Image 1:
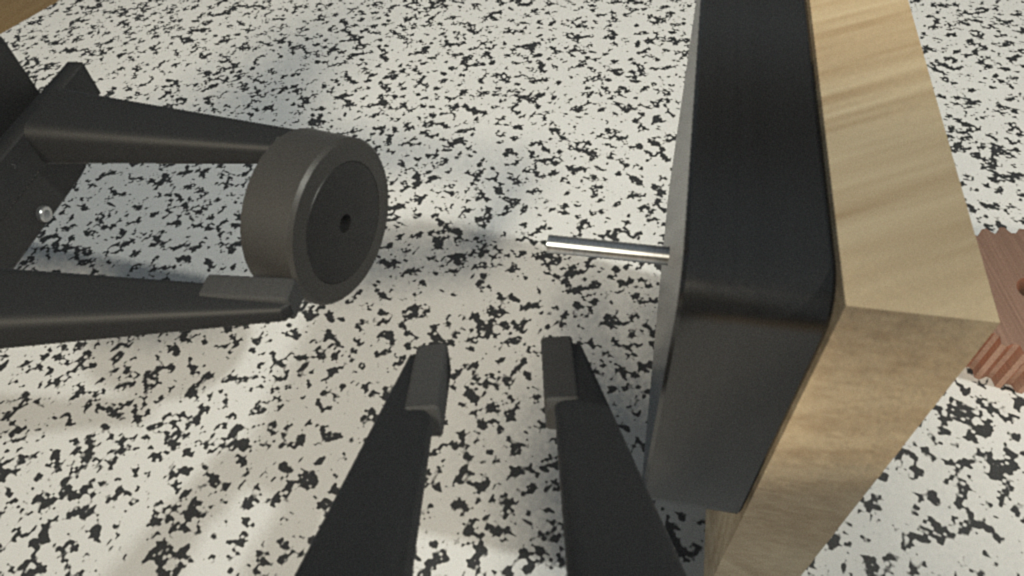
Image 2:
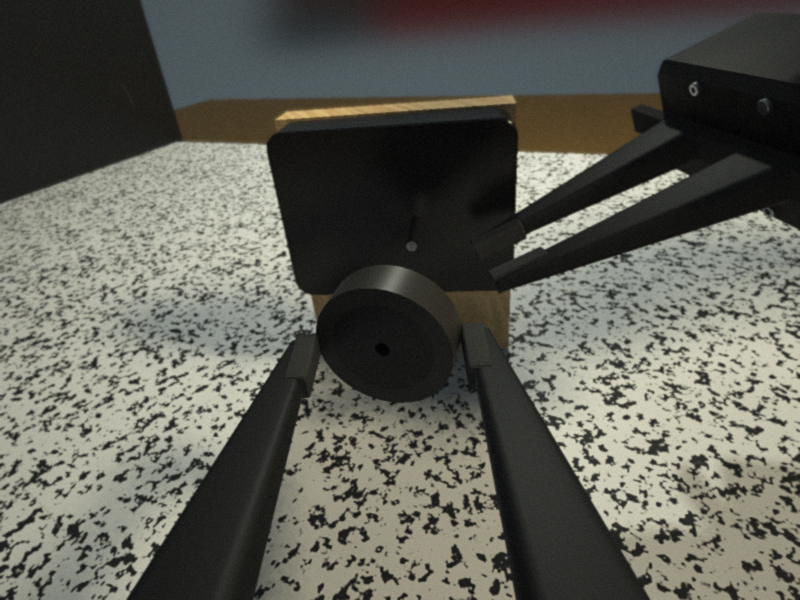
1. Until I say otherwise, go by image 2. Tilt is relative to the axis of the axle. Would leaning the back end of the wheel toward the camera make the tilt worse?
No
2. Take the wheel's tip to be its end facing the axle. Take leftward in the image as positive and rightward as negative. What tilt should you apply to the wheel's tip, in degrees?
10°
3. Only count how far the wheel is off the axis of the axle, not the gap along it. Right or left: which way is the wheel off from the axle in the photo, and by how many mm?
Left, 0.8 mm
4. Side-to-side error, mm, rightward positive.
-0.8 mm
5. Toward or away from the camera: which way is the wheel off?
Away from the camera
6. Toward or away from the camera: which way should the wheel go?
Toward the camera
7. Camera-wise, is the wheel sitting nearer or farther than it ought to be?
farther
